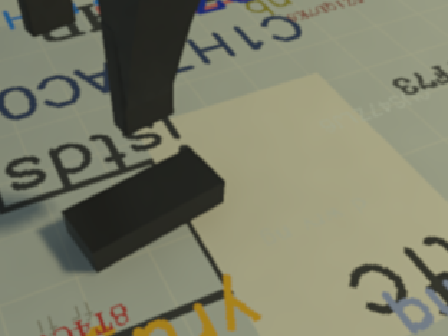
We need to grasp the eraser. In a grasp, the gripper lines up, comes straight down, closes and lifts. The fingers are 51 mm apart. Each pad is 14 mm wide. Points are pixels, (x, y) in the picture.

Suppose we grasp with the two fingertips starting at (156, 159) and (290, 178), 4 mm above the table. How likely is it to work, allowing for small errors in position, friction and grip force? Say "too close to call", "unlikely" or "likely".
unlikely
